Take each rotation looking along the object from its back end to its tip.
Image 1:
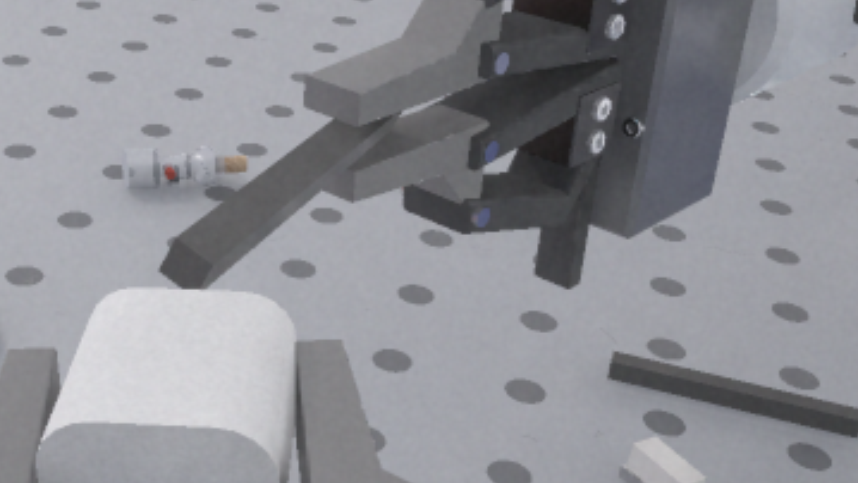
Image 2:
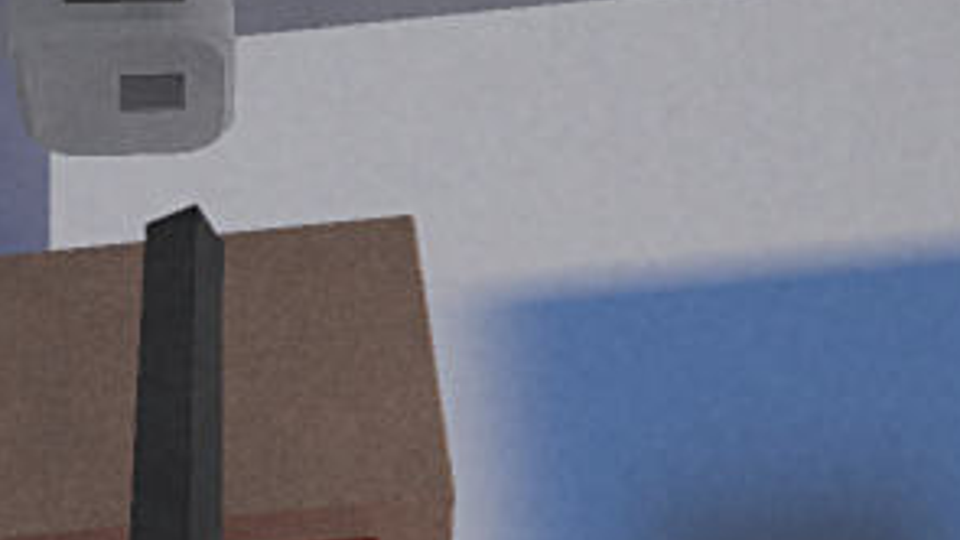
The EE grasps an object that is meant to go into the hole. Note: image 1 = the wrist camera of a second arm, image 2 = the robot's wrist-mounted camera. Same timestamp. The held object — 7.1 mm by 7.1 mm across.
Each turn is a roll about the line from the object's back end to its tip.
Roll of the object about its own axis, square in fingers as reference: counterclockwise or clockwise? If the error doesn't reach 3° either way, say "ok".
counterclockwise

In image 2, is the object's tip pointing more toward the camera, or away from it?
away
